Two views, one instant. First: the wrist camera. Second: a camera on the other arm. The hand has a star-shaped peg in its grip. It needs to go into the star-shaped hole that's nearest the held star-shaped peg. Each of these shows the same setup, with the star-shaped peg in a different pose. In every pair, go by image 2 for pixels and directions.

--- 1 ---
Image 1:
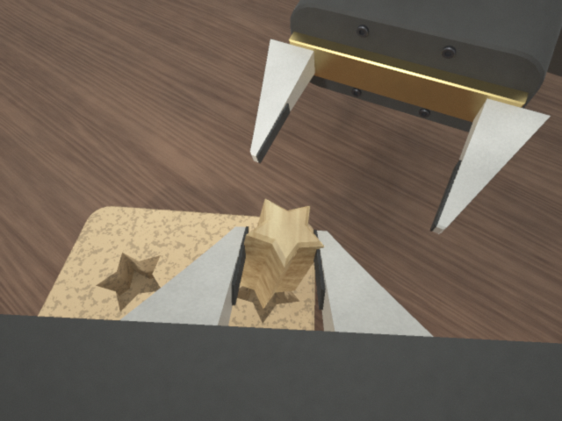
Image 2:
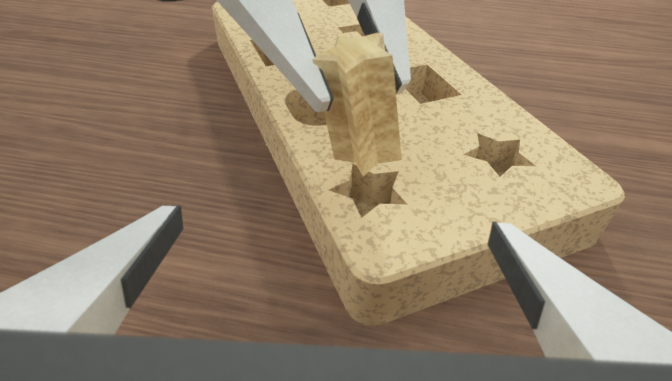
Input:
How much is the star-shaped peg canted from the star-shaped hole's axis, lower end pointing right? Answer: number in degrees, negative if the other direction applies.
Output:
11
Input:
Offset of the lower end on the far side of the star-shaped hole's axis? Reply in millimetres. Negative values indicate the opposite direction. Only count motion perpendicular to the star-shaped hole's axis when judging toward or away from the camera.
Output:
2
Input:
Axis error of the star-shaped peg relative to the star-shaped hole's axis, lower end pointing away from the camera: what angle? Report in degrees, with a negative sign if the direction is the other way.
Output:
2
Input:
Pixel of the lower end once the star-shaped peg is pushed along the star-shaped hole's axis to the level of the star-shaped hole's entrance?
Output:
[366, 184]
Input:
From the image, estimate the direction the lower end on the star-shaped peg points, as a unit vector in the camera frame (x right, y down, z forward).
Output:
[0.17, 0.71, 0.68]

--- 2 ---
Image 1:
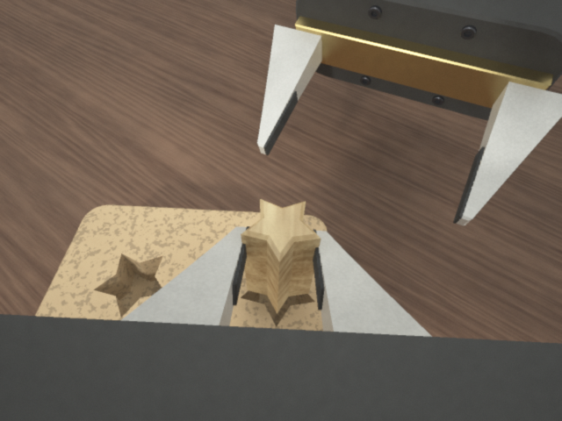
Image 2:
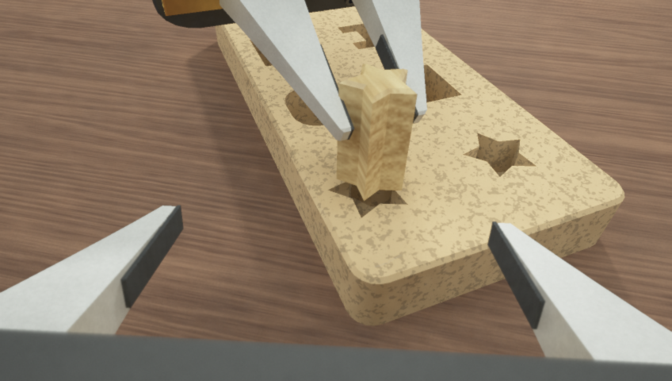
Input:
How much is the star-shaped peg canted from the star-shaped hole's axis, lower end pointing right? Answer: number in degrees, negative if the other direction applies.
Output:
0
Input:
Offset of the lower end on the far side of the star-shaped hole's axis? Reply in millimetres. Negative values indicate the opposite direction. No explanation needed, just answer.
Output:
0
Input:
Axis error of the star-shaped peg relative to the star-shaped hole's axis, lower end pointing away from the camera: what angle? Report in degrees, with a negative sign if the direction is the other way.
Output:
0
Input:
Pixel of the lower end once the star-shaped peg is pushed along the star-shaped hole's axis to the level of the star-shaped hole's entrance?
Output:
[369, 188]
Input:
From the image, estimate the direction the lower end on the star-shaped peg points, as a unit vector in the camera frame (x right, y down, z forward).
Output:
[-0.02, 0.73, 0.68]

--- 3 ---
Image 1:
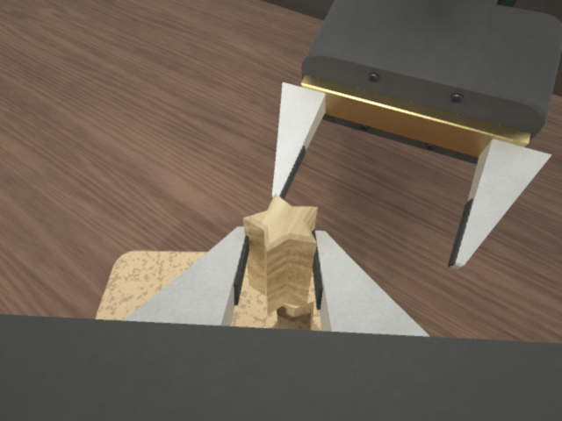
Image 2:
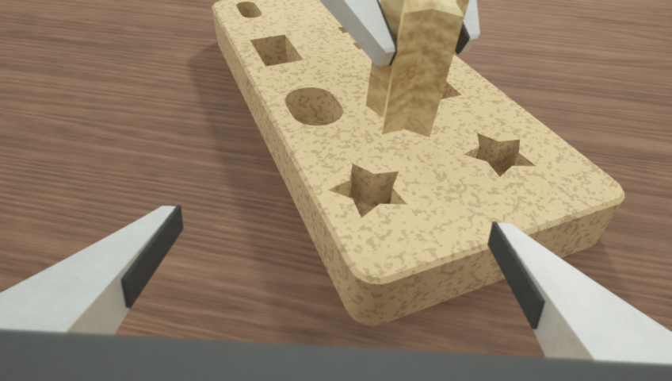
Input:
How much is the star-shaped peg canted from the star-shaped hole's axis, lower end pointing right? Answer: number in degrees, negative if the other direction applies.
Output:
-3
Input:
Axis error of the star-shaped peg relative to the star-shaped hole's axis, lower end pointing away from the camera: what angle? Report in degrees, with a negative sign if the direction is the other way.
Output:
5
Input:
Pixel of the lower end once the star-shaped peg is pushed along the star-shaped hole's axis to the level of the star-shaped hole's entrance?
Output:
[392, 189]
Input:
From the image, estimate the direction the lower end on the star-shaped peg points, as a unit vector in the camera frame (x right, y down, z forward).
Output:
[-0.06, 0.67, 0.74]

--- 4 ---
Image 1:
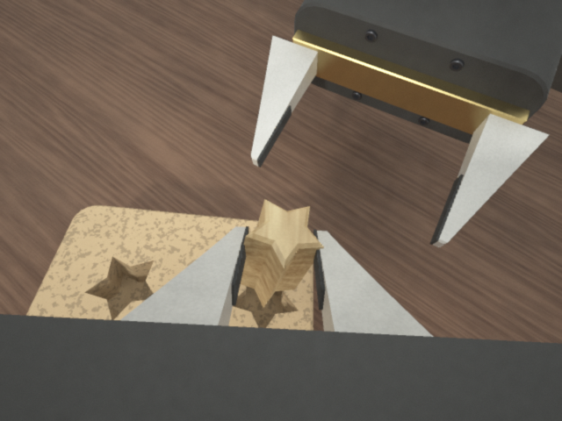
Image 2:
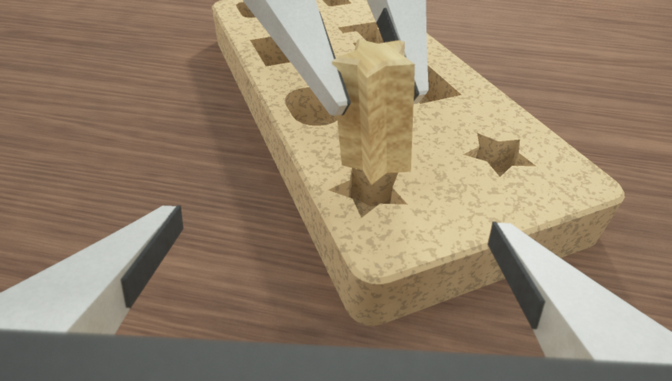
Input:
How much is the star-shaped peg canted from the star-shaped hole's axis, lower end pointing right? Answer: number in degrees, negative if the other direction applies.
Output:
6
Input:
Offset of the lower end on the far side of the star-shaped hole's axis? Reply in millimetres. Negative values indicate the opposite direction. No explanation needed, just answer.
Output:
-2
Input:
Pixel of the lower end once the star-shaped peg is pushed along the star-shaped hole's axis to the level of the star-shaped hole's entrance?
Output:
[374, 192]
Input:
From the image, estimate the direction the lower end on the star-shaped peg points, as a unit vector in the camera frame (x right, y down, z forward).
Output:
[0.08, 0.73, 0.67]
